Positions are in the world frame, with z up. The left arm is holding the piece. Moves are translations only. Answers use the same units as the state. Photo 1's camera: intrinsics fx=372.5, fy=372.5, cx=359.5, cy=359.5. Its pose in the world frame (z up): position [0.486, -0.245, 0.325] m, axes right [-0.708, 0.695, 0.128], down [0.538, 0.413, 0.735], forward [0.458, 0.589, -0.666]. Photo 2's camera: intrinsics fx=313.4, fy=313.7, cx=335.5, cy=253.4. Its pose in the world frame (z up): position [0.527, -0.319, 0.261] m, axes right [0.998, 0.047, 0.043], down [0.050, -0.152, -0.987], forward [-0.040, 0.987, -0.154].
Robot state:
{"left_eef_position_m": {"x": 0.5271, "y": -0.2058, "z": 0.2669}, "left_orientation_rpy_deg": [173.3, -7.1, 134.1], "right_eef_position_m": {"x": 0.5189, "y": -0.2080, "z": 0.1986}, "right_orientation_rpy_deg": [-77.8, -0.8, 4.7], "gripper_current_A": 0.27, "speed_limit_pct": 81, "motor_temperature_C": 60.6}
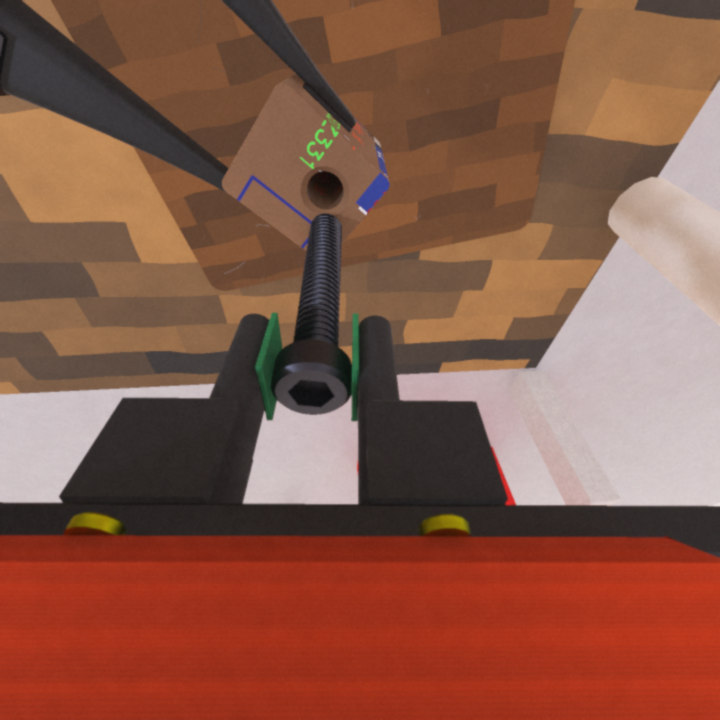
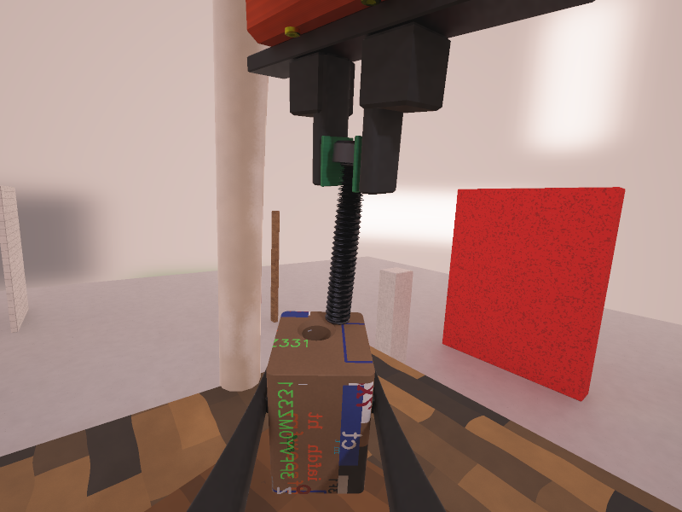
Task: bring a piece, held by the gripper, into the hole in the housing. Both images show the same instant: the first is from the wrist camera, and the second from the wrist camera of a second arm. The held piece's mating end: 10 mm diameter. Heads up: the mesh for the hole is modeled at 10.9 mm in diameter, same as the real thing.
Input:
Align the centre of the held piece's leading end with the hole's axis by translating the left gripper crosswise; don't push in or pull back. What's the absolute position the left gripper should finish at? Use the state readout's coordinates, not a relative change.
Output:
{"x": 0.5198, "y": -0.2128, "z": 0.2657}
